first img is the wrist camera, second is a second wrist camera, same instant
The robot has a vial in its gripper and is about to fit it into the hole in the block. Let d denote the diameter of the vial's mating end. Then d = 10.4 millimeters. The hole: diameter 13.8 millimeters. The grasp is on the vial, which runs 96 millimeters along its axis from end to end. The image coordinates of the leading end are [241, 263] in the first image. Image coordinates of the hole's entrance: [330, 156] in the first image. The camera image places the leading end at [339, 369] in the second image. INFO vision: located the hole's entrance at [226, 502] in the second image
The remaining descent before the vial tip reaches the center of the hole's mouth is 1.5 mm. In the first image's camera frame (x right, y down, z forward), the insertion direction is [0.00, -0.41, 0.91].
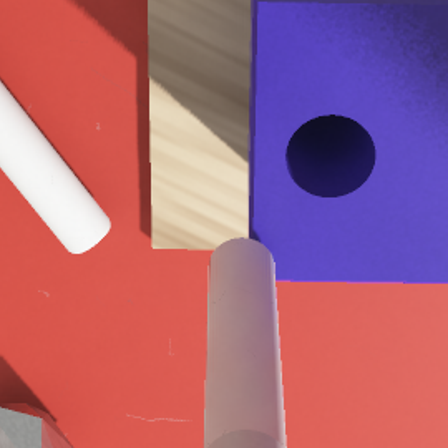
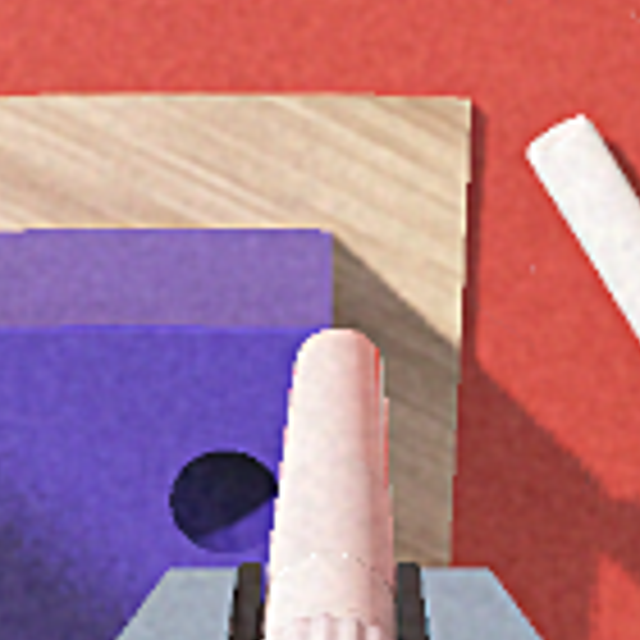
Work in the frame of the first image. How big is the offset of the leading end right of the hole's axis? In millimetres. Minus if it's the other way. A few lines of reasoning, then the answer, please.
Leading end at [241, 263], hole at [330, 156]
Gap along the axis ≈ 1.5 mm
Pushed straight in, it lands at [241, 258]
Its miss has a component of 95.5 px left
Scale that way ≈ 6.4 px/mm
Offset = 95.5 / 6.4 = 14.9 mm
Final answer: -14.9

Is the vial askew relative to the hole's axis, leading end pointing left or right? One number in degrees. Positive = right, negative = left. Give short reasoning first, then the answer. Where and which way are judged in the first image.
Leading end at [241, 263]
30 mm back along its center line: [243, 378]
If it were straight, that would be at [240, 368]
The difference has a component of 2.7 px right
At about 7.39 px/mm, that's 2.7 / 7.39 = 0.4 mm
Its back end leans asin(0.4 / 30) = 1° that way, so its leading end points left
Final answer: -1

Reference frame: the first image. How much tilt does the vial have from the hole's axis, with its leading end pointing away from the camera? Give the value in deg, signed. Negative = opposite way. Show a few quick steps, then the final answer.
Leading end at [241, 263]
30 mm back along its center line: [243, 378]
If it were straight, that would be at [240, 368]
The difference has a component of 9.7 px farther from the camera
At about 6.25 px/mm, that's 9.7 / 6.25 = 1.6 mm
Its back end leans asin(1.6 / 30) = 3° that way, so its leading end points closer to the camera
Final answer: -3

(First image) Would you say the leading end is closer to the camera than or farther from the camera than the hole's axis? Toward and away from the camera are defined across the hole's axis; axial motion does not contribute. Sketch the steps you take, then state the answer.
The first image: leading end at [241, 263], hole at [330, 156]
The second image: leading end at [339, 369], hole at [226, 502]
Let g be the gap along the axis, d the offset away from the first image's camera, and s the offset to the right in the first image
s ≈ -14.9 mm
In the first image it looks 14.3 mm out along the axis: 0.4 g + 0.91 d + 0.1 s = 14.3
In the second image it looks -17.3 mm out along the axis: 0.4 g - 0.89 d + 0.2 s = -17.3
Solving: g = 1.4 mm, d = 16.7 mm
Final answer: Farther
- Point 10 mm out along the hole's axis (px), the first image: [335, 183]
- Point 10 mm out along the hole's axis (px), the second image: [221, 536]
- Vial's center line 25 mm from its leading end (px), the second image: [336, 434]
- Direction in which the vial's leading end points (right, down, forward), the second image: [0.02, -0.44, 0.90]
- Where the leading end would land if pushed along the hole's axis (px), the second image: [339, 365]
